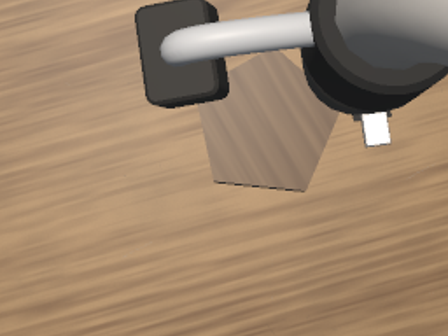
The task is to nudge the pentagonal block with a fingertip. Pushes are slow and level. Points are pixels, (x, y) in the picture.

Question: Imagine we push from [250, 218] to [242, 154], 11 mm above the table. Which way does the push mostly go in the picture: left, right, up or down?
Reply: up

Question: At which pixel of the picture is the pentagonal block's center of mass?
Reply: [265, 124]

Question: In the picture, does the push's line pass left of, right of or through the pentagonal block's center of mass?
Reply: Left of it

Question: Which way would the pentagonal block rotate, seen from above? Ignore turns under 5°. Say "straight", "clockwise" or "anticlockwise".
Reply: clockwise
